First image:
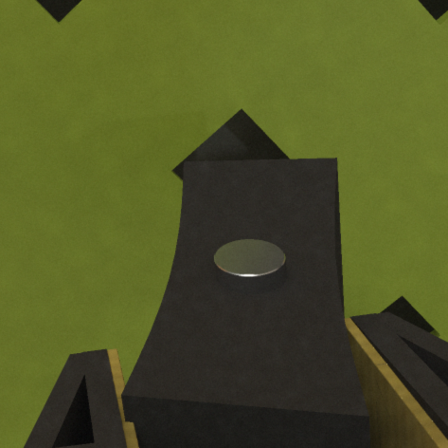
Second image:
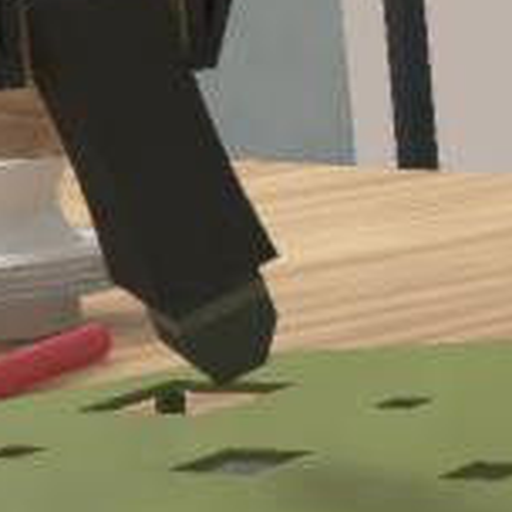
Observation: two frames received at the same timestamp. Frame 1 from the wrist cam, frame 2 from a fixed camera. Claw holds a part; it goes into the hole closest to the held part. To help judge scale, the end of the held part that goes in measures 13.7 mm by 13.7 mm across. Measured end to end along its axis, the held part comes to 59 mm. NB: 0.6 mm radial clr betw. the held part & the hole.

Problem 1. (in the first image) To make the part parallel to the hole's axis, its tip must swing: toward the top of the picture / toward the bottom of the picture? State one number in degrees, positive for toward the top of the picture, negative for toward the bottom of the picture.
-8
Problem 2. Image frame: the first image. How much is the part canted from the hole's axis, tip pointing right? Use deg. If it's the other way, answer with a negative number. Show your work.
Tip at (267, 186)
30 mm back along its center line: (261, 310)
If it were straight, that would be at (353, 284)
The difference has a component of 82.9 px left
At about 9.21 px/mm, that's 82.9 / 9.21 = 9.0 mm
Its rear end leans asin(9.0 / 30) = 17° that way, so its tip points right
Final answer: 17
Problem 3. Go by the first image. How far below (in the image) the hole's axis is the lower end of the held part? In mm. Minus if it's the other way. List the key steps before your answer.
Tip at (267, 186), hole at (236, 171)
Gap along the axis ≈ 12.5 mm
Pushed straight in, it lands at (243, 159)
Its miss has a component of 11.9 px toward the top of the picture
Scale that way ≈ 5.94 px/mm
Offset = 11.9 / 5.94 = 2.0 mm
Final answer: -2.0
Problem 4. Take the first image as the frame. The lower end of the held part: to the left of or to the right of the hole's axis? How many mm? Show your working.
Tip at (267, 186), hole at (236, 171)
Gap along the axis ≈ 12.5 mm
Pushed straight in, it lands at (243, 159)
Its miss has a component of 5.9 px right
Scale that way ≈ 6.28 px/mm
Offset = 5.9 / 6.28 = 0.9 mm
Final answer: Right, 0.9 mm
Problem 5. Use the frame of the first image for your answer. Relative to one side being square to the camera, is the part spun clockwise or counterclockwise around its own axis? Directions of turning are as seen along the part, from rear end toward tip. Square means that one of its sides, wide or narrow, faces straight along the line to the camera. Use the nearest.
Counterclockwise
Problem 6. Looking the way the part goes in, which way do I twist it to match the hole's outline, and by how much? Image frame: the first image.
Counterclockwise, 36°
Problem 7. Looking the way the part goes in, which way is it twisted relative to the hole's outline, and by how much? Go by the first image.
Clockwise, 36°
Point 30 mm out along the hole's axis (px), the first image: (302, 251)
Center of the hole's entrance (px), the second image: (240, 461)
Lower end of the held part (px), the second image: (236, 370)
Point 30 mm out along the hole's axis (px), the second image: (219, 247)
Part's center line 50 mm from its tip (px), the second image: (98, 43)
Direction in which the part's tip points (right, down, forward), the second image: [0.31, 0.88, 0.35]
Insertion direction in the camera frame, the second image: [0.07, 0.99, 0.14]
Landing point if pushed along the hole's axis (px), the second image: (244, 457)
